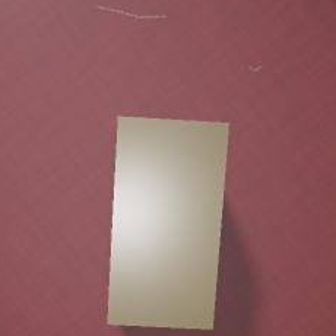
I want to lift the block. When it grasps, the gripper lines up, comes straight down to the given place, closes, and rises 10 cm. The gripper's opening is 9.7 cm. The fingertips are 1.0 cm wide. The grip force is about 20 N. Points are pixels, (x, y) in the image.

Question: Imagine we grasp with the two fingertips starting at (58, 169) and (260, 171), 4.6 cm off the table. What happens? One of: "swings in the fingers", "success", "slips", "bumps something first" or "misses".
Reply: success
